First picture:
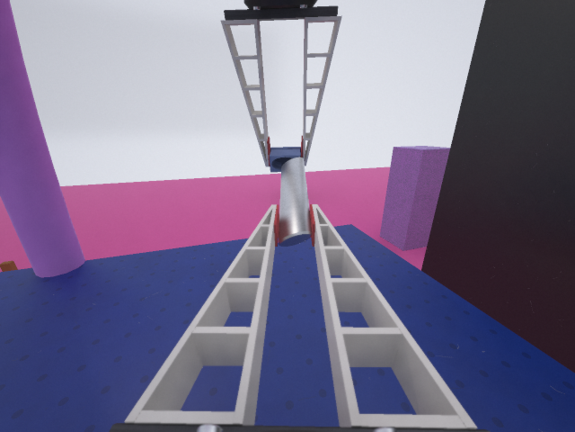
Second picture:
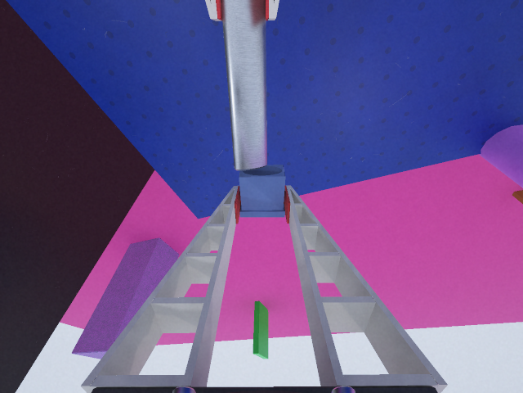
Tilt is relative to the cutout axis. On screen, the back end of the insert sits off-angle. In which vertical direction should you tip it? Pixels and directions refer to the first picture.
Up
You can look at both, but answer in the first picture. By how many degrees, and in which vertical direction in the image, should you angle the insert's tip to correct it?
12° down
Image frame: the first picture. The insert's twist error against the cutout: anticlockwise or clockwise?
The twist error is anticlockwise.
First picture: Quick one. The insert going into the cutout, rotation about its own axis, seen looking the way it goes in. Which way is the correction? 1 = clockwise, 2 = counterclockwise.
1
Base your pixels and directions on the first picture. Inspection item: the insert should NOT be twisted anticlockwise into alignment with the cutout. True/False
True
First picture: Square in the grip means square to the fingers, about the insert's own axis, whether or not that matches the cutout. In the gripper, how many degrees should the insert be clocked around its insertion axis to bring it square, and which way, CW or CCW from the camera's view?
26° CW
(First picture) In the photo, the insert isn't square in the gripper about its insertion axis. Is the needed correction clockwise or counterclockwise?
Clockwise
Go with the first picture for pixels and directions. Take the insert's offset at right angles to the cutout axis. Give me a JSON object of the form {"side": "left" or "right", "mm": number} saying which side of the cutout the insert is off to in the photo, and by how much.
{"side": "right", "mm": 7.4}
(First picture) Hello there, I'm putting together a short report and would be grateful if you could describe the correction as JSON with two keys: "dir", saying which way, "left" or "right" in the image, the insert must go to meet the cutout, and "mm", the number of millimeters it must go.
{"dir": "left", "mm": 7.4}
